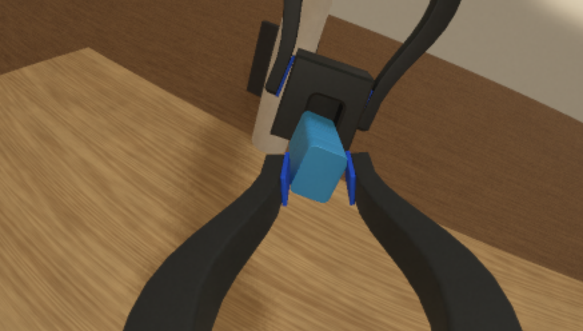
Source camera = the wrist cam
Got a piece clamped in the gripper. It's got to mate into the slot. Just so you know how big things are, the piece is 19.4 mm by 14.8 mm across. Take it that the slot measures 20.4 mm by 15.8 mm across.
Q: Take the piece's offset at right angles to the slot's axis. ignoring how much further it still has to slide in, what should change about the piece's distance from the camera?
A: make it closer
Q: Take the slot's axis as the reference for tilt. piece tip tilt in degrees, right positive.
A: -4
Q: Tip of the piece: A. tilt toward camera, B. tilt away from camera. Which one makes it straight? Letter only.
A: B
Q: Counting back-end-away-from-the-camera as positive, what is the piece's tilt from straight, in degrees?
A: 2 degrees
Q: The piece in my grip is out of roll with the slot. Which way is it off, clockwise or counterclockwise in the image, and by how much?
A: Clockwise, by 6°.
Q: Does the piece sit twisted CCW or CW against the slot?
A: It sits twisted 6° CW.
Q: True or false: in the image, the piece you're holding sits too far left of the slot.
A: True
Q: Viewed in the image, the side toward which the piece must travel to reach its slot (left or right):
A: Right
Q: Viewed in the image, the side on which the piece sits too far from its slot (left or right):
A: Left
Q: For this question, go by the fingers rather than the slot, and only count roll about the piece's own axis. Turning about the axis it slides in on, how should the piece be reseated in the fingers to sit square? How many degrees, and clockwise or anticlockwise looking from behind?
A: 26 degrees anticlockwise
